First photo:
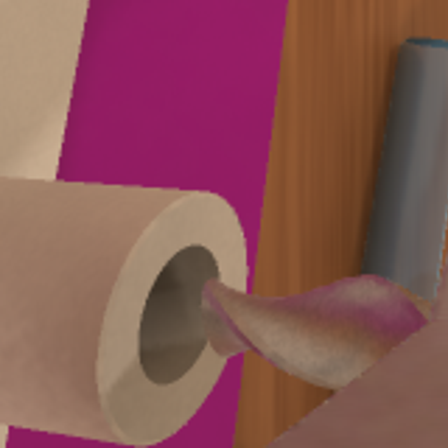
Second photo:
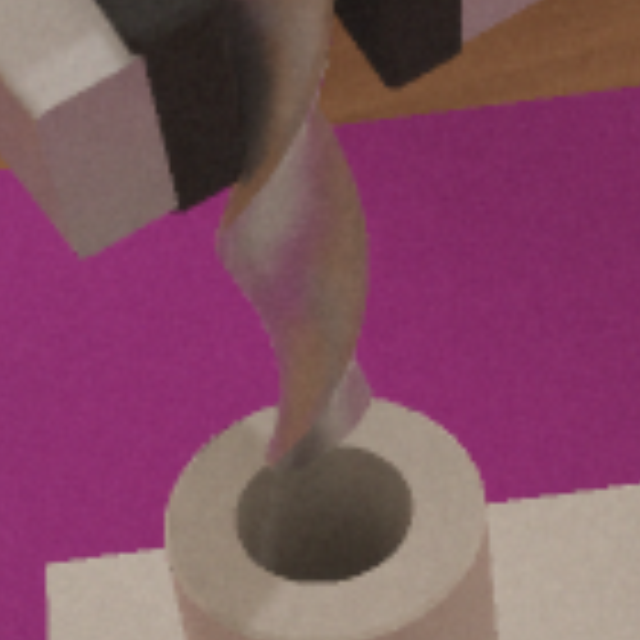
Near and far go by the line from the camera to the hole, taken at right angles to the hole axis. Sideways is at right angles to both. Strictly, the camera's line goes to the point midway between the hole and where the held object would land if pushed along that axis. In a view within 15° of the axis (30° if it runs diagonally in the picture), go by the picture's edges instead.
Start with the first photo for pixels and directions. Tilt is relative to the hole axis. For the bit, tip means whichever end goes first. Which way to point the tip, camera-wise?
Away from the camera.
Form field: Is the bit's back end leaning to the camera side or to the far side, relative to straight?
The back end leans 2° to the far side.
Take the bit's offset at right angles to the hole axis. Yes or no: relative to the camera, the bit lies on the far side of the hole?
No
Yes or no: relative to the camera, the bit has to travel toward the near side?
No
